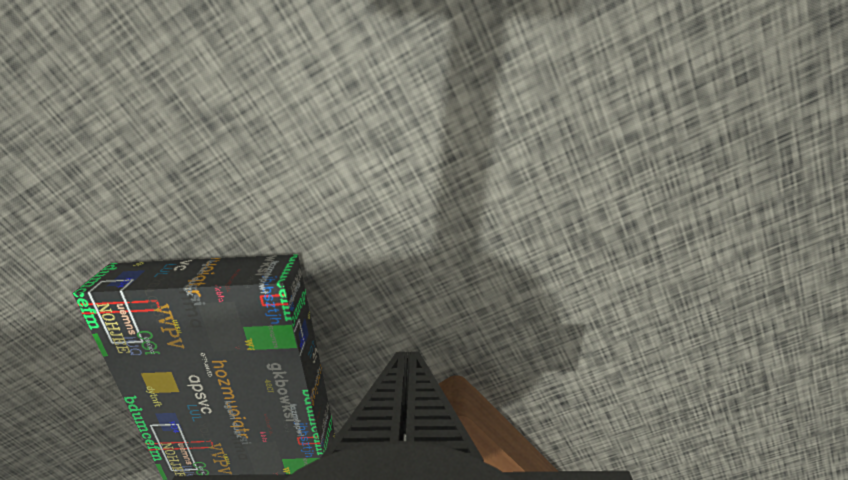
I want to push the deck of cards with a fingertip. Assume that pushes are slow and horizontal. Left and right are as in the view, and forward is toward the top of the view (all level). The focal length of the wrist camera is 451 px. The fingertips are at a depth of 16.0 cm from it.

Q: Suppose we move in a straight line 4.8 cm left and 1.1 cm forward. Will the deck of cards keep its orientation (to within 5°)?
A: No.

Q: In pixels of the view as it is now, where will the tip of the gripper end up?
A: [268, 341]

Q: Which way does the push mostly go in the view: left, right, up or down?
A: left

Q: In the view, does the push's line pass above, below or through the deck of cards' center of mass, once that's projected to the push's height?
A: Above it

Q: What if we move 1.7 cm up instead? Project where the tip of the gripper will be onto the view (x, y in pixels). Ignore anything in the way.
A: [406, 403]

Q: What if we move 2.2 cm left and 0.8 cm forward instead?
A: [345, 347]

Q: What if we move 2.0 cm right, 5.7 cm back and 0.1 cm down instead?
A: [459, 468]
